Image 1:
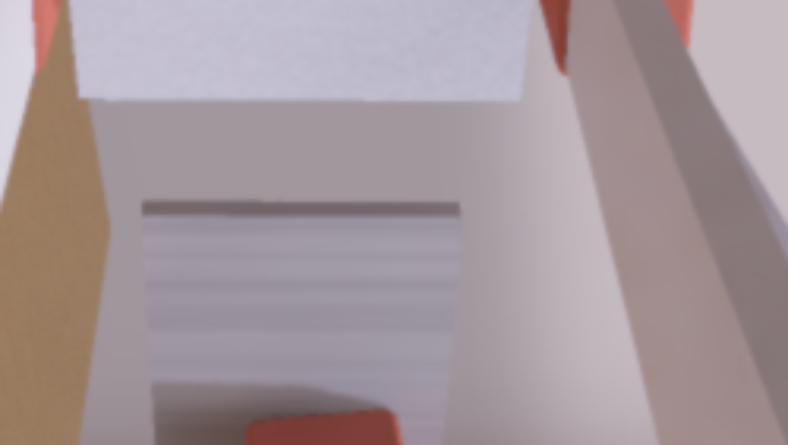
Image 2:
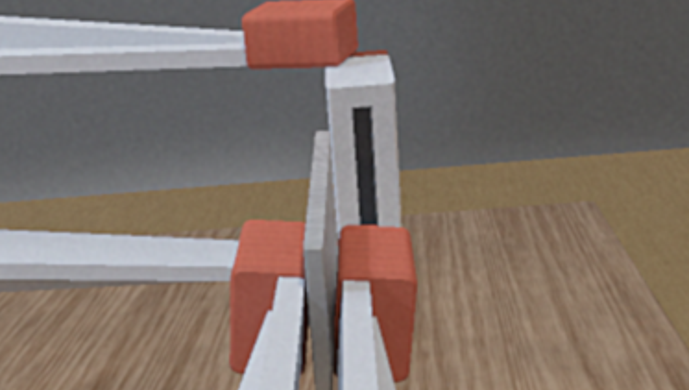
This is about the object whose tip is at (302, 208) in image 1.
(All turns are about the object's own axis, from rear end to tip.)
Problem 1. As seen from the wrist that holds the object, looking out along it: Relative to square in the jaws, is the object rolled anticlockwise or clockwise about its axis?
Anticlockwise
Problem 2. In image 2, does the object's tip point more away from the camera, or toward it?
Away
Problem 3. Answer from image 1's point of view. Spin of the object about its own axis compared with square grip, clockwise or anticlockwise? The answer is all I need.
Clockwise
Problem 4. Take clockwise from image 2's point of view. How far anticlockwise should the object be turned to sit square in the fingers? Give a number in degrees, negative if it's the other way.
-6
